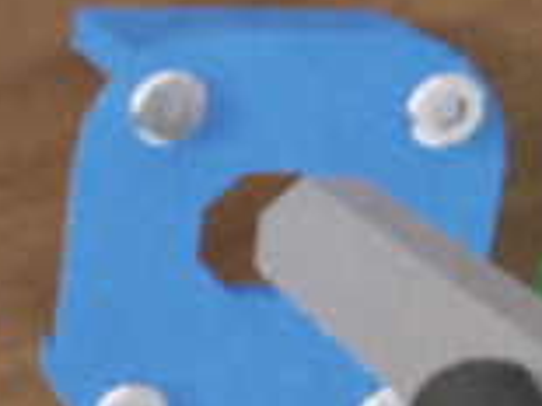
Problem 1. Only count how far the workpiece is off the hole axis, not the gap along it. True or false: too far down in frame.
False
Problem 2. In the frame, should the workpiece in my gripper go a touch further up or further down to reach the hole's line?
down
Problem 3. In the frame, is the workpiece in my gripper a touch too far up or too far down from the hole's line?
up
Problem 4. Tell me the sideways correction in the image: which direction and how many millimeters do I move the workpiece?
Right, 1.7 mm
